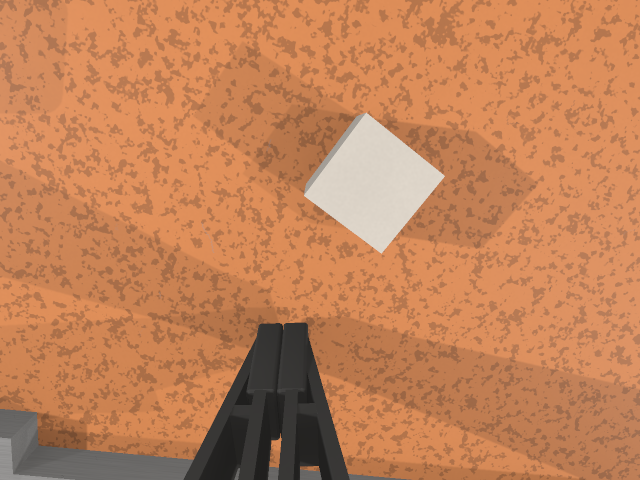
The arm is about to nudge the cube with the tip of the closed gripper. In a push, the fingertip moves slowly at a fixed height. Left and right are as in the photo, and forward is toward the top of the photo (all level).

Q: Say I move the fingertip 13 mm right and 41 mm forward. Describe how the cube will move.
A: It slides, and turns clockwise by about 15° (seen from above).

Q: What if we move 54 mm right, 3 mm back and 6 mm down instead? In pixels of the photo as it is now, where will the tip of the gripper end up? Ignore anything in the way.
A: (473, 343)

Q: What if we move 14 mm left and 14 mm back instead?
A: (236, 391)

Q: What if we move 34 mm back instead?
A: (287, 451)
